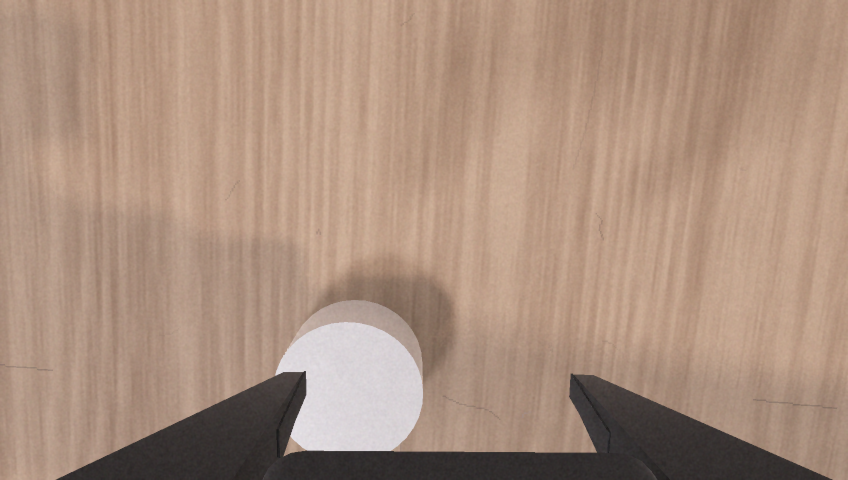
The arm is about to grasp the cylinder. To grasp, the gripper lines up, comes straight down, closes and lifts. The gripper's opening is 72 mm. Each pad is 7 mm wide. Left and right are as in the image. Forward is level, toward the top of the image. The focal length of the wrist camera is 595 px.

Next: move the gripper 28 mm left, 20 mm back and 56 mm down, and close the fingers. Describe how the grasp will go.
It's held firmly, and lifts cleanly.
